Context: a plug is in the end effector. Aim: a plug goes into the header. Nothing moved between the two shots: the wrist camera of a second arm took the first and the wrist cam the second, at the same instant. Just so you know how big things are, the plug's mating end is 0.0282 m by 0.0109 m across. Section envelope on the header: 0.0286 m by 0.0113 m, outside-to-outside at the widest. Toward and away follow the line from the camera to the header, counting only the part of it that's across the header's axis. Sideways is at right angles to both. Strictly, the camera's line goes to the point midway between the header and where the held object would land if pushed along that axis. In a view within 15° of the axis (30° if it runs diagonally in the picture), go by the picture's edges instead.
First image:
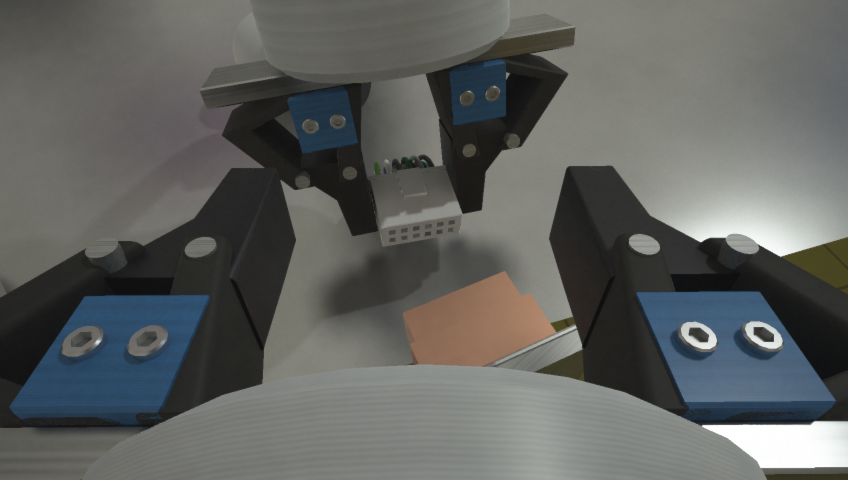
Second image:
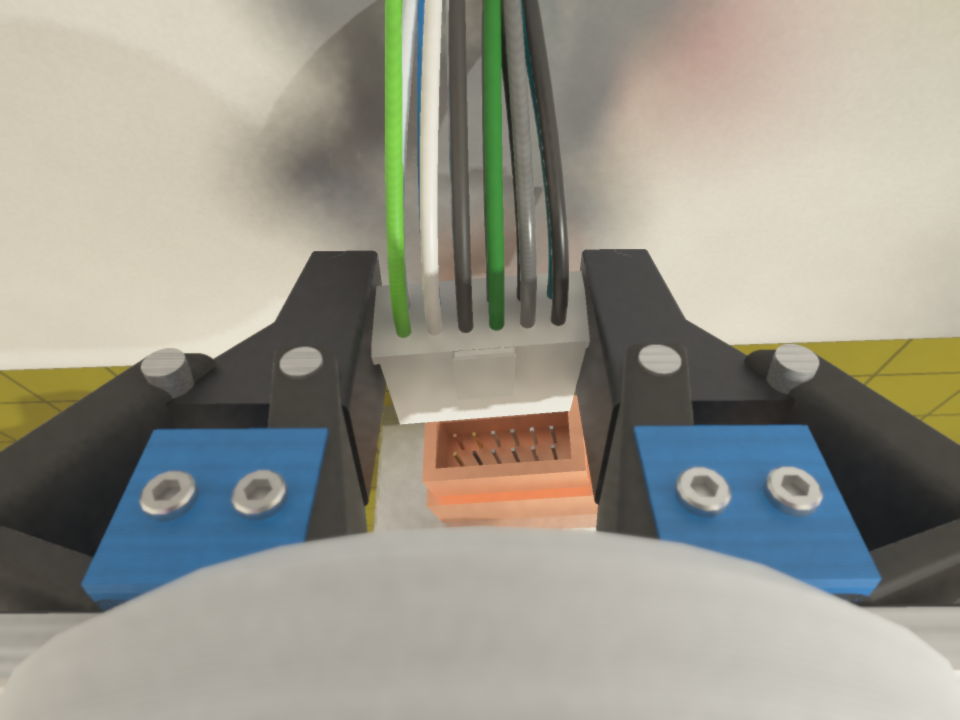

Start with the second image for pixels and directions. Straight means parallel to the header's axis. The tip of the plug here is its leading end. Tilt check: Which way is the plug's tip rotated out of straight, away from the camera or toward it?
The tip is rotated 4.5° away from the camera.
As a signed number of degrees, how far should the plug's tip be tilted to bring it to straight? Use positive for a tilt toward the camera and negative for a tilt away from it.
+4.5°
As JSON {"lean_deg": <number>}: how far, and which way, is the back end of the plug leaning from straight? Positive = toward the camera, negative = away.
{"lean_deg": 4.5}
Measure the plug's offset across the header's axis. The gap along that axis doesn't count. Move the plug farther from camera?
Yes
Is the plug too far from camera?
No
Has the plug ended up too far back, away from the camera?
No
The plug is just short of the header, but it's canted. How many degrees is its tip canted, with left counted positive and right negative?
+9.4°
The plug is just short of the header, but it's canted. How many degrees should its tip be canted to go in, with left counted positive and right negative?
-9.4°
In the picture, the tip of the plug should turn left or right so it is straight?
right
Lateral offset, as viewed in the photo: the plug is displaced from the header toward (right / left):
Right
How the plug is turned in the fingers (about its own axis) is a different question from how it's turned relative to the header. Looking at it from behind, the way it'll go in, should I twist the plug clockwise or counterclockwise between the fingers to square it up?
clockwise
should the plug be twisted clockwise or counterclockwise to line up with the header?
clockwise
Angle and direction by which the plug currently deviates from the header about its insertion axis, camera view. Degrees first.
4.1° counterclockwise
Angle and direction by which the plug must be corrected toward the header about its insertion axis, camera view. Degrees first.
4.1° clockwise
